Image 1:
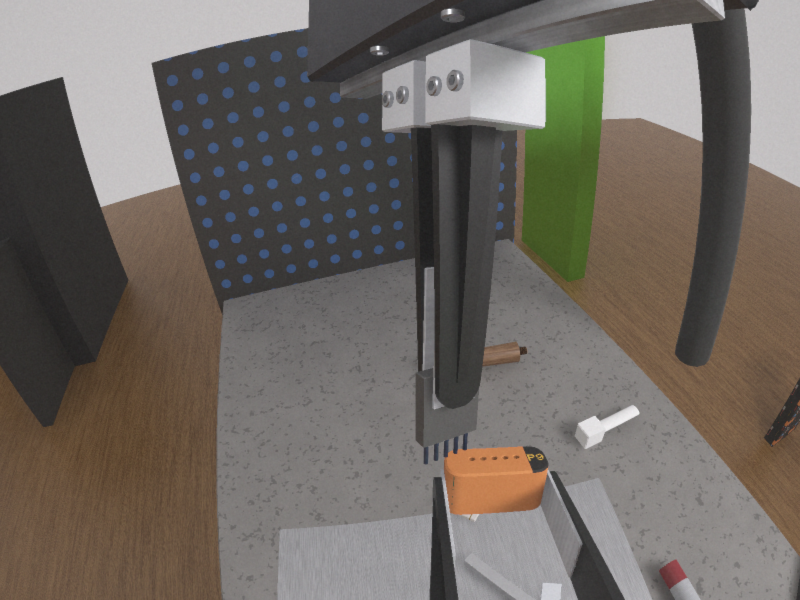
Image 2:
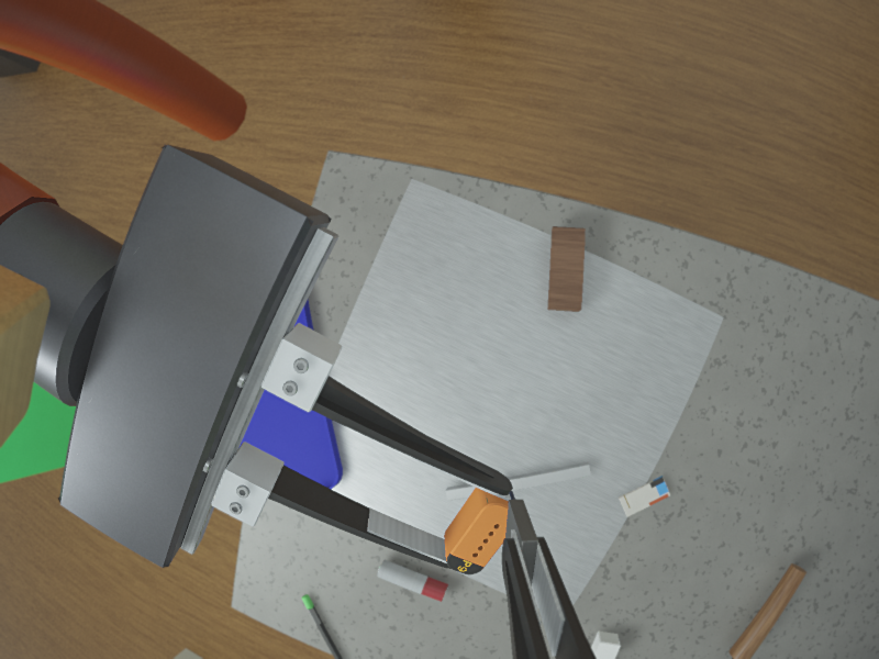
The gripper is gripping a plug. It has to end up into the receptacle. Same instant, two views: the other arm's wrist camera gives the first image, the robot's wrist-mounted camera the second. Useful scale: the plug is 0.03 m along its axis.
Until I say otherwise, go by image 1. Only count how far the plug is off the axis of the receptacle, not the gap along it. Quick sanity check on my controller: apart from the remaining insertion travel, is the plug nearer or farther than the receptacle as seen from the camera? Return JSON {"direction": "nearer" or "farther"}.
{"direction": "nearer"}
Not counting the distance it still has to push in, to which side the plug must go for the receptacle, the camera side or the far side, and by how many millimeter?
To the far side, 3 mm.
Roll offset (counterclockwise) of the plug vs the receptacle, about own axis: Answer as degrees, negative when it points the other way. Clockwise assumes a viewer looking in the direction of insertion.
28
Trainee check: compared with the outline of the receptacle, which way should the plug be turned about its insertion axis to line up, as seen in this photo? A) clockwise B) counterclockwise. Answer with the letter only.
A
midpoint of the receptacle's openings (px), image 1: [494, 457]
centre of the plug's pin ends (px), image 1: [445, 456]
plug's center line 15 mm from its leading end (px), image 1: [447, 414]
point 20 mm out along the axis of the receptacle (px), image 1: [500, 401]
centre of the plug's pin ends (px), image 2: [509, 510]
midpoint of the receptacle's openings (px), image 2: [486, 541]
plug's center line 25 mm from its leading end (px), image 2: [523, 556]
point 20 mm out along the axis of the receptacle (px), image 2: [493, 579]
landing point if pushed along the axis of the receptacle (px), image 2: [508, 508]
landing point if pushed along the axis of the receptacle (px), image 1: [445, 460]
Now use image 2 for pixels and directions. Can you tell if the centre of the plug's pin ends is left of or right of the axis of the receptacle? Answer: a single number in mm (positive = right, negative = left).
10
